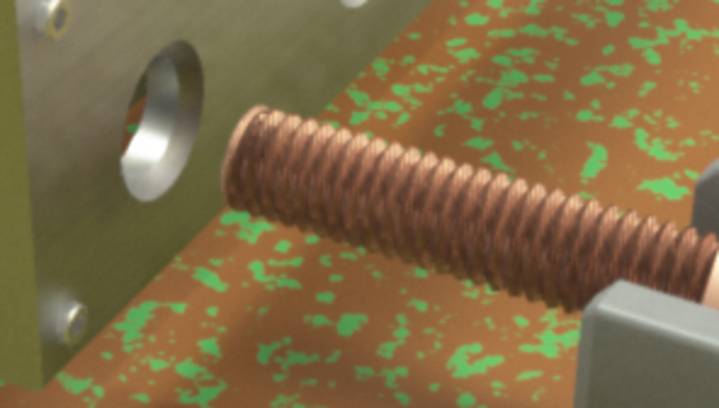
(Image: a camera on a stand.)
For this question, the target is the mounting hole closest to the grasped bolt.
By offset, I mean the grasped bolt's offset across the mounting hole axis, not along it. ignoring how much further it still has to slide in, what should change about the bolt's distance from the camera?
make it closer

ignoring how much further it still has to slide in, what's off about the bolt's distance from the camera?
it's too far

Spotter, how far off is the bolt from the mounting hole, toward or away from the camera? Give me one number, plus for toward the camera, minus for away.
-8.9 mm

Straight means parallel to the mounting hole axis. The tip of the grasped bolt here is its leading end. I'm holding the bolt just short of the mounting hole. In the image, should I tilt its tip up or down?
Down

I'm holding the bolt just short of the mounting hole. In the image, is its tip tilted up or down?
Up

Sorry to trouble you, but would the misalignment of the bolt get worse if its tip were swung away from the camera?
No

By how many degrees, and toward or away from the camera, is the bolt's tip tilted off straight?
2 degrees, toward the camera.

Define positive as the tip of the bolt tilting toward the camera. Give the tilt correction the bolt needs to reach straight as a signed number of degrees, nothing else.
-2

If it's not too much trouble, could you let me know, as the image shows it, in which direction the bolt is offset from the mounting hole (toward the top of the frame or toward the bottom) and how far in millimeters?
Toward the bottom of the frame, 1.5 mm
